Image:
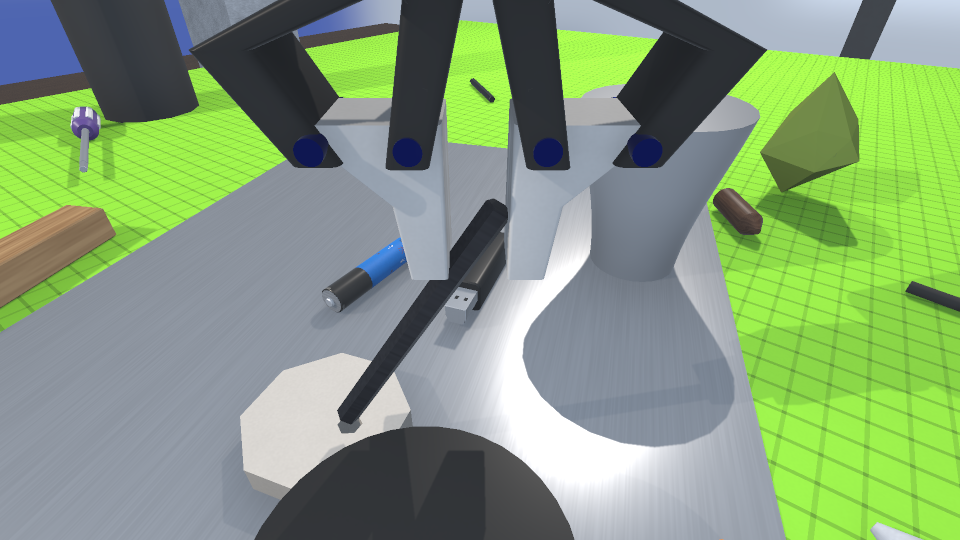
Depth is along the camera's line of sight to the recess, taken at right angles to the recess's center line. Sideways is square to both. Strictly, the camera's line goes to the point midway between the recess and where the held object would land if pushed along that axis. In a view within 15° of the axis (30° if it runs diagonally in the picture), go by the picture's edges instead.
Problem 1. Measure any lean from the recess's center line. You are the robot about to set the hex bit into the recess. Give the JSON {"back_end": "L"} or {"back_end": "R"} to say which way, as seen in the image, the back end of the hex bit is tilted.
{"back_end": "R"}
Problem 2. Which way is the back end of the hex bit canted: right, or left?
It's canted right.
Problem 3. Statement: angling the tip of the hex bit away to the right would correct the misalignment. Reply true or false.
true
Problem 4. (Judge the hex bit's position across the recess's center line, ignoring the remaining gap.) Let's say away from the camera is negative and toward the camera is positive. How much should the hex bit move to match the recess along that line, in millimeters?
-2.6 mm
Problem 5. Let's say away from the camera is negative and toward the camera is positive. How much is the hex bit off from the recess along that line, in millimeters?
+2.6 mm
